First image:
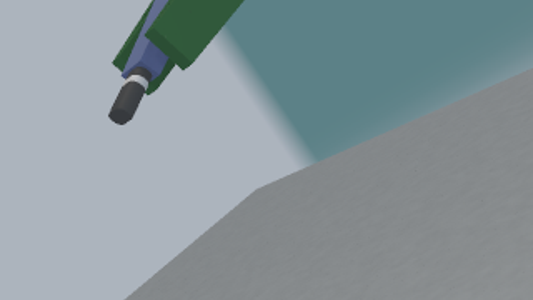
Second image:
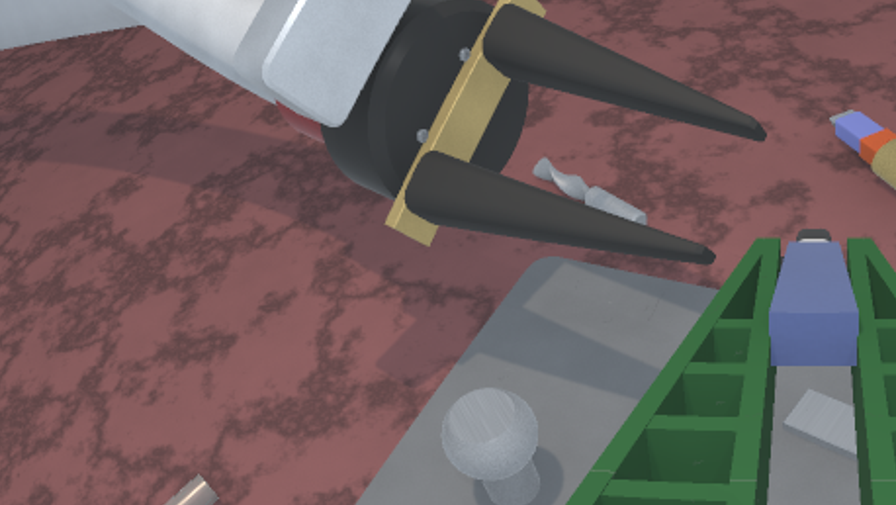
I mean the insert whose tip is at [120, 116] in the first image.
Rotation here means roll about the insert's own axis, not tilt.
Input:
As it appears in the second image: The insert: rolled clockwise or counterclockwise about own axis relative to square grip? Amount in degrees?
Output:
0.0°
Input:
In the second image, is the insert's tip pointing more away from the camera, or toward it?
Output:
away
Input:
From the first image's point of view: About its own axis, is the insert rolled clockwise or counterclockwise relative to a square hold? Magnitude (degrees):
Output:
0.0°
